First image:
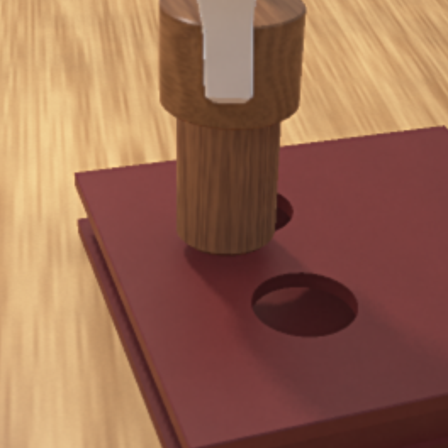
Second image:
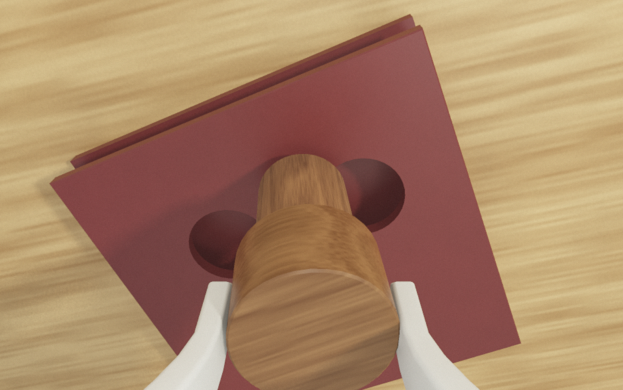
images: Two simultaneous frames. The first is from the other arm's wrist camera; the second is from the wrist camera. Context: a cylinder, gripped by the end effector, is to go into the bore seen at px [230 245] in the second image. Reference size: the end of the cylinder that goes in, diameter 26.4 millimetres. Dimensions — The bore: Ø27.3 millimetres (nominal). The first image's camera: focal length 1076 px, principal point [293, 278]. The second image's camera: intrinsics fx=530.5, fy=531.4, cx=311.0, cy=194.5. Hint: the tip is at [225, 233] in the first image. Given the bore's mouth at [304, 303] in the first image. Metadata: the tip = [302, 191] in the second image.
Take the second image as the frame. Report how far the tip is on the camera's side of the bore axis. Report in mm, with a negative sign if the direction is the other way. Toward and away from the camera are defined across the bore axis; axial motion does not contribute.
26.0
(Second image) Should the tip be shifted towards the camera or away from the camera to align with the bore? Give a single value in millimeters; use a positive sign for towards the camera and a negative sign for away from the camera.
-26.0
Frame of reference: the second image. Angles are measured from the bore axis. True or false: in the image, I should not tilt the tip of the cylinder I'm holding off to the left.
True
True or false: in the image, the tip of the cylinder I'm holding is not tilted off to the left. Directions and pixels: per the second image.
False
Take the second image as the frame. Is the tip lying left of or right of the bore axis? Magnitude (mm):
right, 20.1 mm
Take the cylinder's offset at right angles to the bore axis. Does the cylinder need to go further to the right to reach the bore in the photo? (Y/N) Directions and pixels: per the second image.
N
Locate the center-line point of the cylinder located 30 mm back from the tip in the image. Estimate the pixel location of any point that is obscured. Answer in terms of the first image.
[228, 132]
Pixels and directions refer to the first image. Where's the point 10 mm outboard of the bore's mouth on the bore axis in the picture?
[307, 271]
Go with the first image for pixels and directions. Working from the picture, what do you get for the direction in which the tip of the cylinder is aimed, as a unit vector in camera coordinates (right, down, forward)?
[-0.06, 0.84, 0.54]
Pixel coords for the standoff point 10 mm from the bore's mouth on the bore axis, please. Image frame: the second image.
[225, 263]
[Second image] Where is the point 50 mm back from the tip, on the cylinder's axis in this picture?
[310, 296]
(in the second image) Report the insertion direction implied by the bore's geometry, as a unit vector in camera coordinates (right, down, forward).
[0.00, -0.48, 0.88]
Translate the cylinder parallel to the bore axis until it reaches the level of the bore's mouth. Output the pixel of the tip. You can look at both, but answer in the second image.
[302, 185]
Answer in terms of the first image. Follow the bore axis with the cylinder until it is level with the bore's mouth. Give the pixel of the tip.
[225, 244]
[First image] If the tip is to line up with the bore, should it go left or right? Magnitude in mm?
right, 21.7 mm
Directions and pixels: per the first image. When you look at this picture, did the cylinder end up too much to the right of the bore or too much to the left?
left
